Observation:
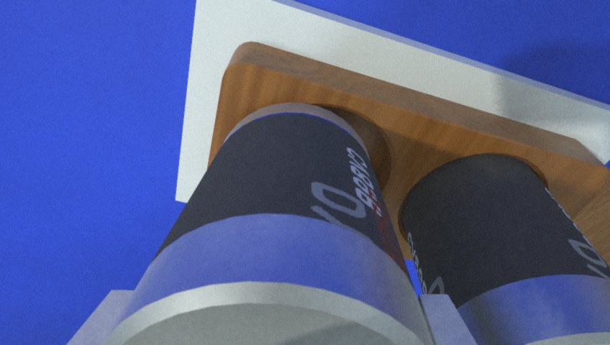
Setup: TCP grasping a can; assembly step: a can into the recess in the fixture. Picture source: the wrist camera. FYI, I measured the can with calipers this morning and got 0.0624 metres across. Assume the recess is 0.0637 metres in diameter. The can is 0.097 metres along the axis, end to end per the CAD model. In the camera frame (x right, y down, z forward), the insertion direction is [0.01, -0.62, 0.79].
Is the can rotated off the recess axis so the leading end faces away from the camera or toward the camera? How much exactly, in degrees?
Away, 11°
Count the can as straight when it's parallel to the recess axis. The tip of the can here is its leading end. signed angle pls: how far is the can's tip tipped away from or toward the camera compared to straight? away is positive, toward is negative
+11°
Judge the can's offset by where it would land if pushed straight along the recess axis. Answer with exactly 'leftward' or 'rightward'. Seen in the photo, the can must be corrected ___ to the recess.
rightward
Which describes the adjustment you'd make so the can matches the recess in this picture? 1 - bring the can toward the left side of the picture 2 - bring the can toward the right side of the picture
2
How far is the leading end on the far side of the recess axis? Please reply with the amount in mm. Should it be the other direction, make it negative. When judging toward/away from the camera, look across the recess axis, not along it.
-4.0
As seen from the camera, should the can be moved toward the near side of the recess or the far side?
far
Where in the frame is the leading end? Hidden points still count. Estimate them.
(294, 175)
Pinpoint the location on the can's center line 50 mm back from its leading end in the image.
(286, 252)
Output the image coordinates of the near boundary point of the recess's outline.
(320, 108)
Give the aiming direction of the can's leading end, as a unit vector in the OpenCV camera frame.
[0.02, -0.45, 0.89]
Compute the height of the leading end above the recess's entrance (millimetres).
5.8 mm
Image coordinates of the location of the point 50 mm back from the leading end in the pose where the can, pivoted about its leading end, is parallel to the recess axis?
(288, 275)
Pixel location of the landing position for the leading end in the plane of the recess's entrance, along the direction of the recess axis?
(294, 166)
